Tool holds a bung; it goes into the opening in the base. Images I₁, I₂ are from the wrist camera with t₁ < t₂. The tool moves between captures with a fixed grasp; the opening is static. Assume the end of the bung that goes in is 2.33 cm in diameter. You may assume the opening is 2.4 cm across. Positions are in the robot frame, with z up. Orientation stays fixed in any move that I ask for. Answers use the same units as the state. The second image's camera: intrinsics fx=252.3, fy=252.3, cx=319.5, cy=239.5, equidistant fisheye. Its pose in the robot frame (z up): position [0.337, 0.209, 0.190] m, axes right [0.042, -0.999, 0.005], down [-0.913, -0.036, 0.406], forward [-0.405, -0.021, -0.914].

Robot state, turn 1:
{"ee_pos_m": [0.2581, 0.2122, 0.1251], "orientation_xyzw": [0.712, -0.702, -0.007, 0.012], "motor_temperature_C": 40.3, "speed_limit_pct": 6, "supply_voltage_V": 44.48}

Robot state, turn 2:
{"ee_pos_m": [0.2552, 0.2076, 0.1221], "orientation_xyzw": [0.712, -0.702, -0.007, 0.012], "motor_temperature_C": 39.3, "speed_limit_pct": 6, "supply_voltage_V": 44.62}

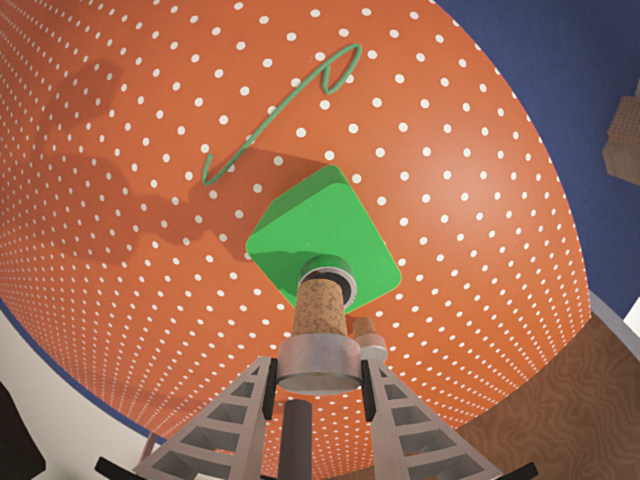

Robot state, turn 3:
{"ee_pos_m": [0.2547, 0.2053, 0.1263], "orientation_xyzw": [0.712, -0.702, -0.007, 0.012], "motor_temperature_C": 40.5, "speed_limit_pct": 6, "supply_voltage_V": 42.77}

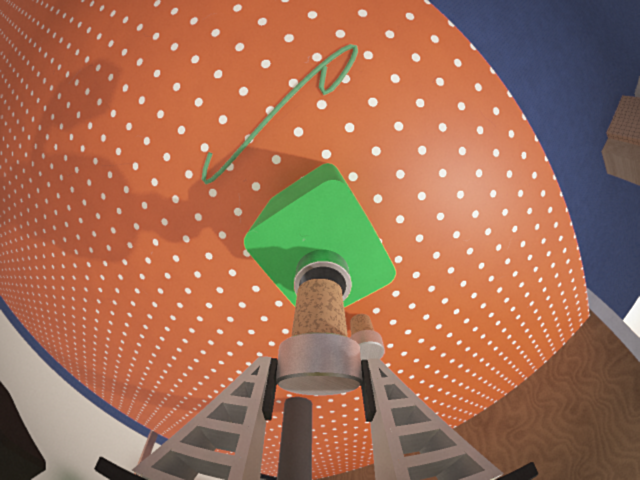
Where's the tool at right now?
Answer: [0.2547, 0.2053, 0.1263]

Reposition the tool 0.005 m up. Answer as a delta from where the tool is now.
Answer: [0.0000, 0.0000, 0.0050]
